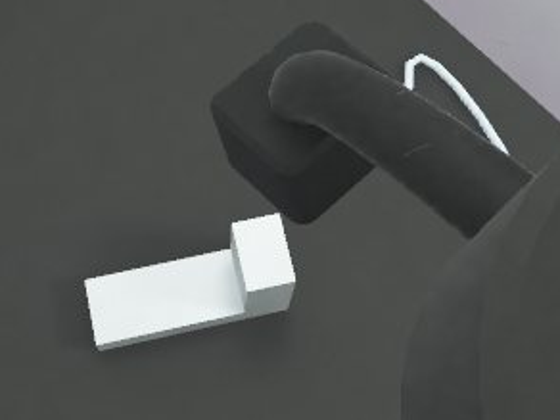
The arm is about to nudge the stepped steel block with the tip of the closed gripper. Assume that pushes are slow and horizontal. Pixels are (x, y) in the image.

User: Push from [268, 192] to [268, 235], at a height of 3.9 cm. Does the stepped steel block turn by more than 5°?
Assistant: Yes.
